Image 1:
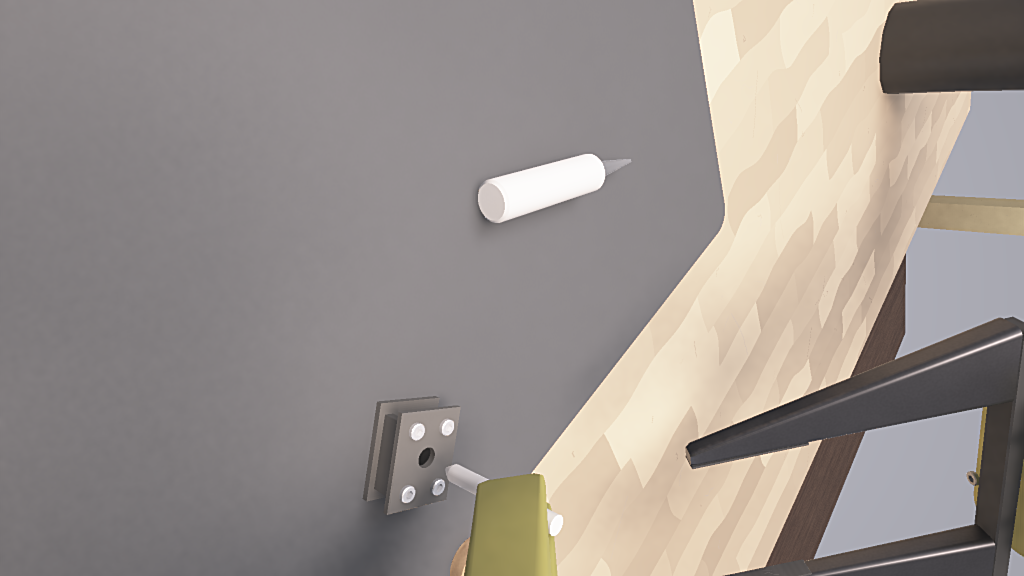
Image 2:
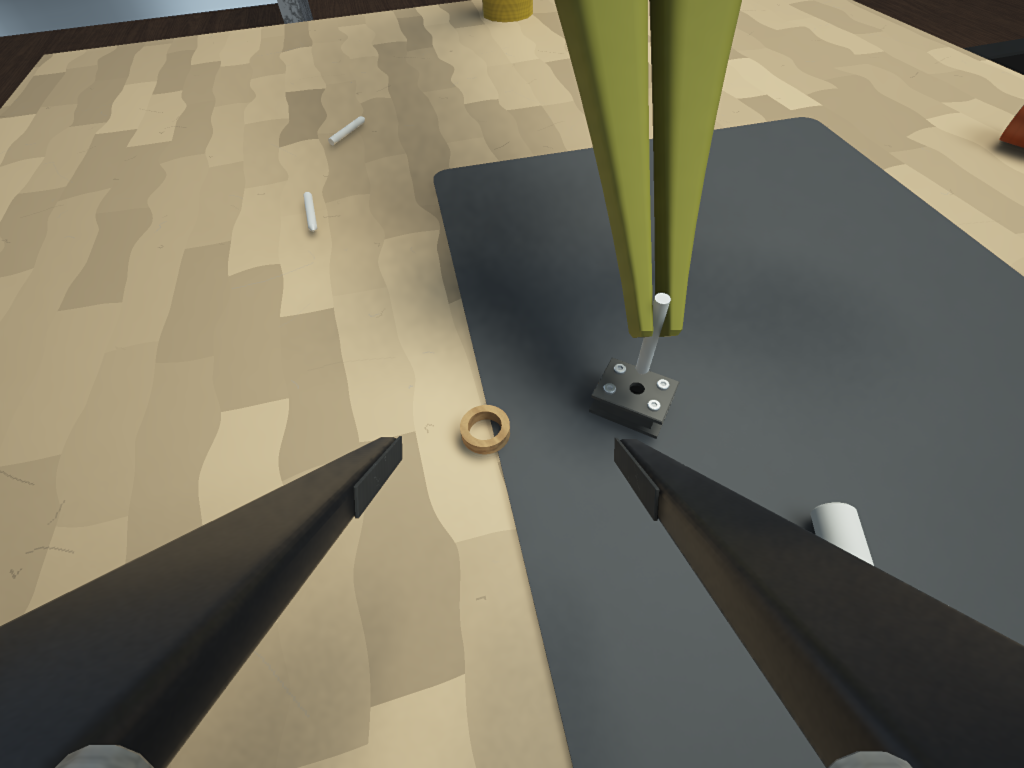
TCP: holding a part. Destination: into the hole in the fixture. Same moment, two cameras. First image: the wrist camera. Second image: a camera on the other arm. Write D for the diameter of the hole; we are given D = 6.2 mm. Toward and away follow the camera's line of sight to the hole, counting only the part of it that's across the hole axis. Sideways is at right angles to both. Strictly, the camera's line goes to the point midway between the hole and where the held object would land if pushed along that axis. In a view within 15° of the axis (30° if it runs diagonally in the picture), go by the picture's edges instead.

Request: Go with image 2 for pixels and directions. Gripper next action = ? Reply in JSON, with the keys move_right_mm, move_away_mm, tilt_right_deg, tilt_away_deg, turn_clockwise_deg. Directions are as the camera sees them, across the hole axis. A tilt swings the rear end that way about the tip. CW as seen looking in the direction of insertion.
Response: {"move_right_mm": 0.1, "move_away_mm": -0.2, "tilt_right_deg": -1, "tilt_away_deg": 0, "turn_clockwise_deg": 0}
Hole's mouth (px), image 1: [426, 457]
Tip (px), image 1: [446, 469]
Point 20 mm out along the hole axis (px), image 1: [473, 482]
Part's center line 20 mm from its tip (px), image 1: [497, 495]
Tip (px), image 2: [640, 373]
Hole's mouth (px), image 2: [637, 388]
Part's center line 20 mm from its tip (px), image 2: [650, 338]
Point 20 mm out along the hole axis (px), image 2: [645, 356]
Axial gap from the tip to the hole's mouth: 0.93 cm
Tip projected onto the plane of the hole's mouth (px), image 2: [636, 387]
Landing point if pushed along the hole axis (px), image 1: [426, 458]
